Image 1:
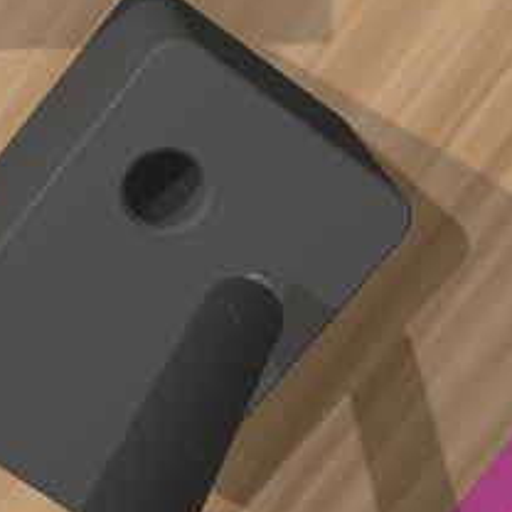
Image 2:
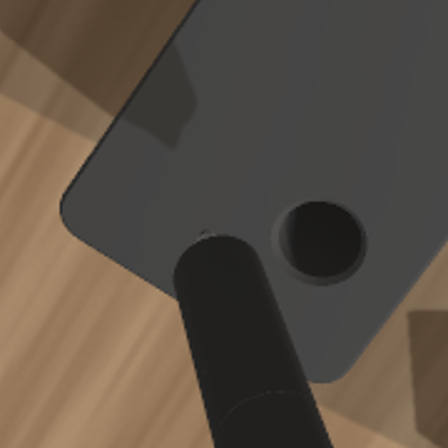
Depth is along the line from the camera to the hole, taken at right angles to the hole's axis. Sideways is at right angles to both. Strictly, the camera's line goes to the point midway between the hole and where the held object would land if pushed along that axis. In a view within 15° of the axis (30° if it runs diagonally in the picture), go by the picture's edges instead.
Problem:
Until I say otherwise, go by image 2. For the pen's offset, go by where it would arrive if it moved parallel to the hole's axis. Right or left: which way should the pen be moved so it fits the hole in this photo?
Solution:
right
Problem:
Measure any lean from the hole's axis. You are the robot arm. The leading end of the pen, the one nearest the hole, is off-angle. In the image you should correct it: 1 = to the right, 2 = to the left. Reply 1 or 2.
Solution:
1
